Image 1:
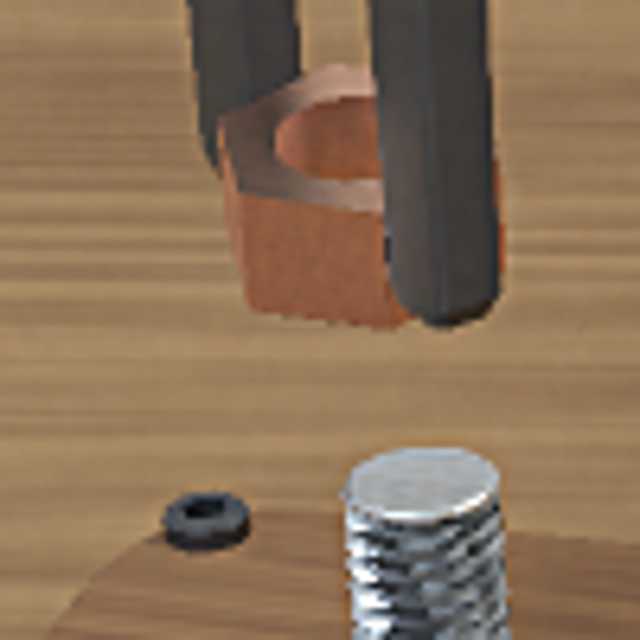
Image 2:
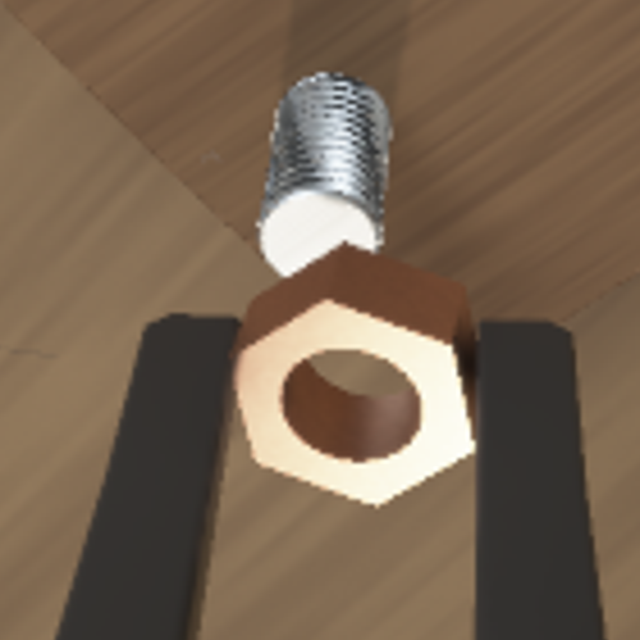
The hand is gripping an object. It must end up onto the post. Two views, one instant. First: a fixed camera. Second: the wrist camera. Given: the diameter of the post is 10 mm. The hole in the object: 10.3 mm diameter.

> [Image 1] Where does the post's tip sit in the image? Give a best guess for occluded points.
(420, 479)
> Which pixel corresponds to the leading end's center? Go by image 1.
(366, 256)
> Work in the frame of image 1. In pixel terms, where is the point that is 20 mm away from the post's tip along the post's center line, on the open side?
(399, 185)
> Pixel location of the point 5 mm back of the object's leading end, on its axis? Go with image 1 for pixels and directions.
(361, 186)
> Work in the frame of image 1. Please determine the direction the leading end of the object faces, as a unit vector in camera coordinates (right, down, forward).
[0.04, 0.89, 0.46]
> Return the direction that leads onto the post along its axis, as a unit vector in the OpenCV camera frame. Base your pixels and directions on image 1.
[0.05, 0.93, 0.36]
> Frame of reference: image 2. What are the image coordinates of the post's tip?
(318, 241)
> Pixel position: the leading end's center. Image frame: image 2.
(369, 341)
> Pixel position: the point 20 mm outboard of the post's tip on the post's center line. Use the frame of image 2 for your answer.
(300, 395)
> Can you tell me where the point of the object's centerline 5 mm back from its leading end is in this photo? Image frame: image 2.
(359, 379)
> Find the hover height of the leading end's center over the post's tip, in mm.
14 mm
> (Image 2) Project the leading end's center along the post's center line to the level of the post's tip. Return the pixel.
(377, 240)
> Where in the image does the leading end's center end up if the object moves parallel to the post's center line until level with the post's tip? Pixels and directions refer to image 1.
(380, 453)
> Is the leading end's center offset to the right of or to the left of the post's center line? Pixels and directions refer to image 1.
Left
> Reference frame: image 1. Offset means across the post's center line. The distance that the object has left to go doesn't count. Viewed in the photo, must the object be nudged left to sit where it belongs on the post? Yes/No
No
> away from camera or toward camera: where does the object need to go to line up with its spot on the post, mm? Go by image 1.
toward camera, 4 mm
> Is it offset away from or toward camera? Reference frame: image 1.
Away
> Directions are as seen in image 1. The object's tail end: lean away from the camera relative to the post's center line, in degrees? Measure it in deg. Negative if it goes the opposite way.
-7
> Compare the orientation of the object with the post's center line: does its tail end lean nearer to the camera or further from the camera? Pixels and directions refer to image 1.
Nearer
